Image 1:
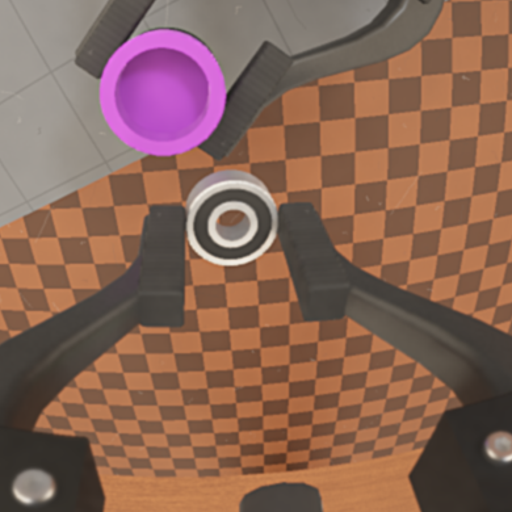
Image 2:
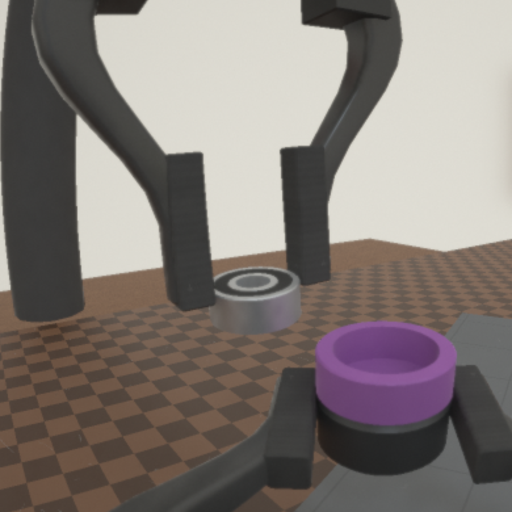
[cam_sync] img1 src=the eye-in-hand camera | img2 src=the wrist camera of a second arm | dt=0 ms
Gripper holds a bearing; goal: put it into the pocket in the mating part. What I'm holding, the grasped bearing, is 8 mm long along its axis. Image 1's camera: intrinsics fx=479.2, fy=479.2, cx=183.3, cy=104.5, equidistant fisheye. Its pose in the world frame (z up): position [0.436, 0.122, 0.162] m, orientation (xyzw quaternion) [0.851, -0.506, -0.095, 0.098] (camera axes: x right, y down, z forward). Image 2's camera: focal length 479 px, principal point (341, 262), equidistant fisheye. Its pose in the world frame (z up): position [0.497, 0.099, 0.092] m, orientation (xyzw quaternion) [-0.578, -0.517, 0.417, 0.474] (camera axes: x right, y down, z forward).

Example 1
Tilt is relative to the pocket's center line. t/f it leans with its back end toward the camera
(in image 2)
true
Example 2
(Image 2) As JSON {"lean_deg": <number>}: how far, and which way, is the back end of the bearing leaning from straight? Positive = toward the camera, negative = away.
{"lean_deg": 2}
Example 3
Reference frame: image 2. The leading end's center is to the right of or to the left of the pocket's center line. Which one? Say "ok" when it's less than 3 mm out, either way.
Left
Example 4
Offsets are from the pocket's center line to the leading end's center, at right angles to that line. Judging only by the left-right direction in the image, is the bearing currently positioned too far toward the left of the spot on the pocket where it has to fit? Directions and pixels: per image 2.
Yes
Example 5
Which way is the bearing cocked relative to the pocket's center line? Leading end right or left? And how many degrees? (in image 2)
Right, 1 deg
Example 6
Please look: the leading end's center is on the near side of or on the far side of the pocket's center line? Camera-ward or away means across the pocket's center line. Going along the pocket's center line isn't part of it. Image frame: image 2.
Far side
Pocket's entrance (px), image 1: (162, 95)
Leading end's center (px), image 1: (229, 211)
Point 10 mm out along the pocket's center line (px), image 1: (159, 104)
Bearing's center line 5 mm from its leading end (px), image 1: (231, 219)
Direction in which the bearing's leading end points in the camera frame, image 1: [-0.02, -0.18, 0.98]
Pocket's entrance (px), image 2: (386, 348)
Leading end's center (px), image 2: (255, 314)
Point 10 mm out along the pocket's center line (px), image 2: (387, 303)
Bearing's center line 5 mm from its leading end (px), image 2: (254, 294)
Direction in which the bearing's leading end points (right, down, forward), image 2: [0.01, 0.95, 0.31]
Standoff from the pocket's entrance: 2 mm
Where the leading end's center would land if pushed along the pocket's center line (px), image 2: (256, 321)
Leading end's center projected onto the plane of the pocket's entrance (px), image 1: (228, 208)
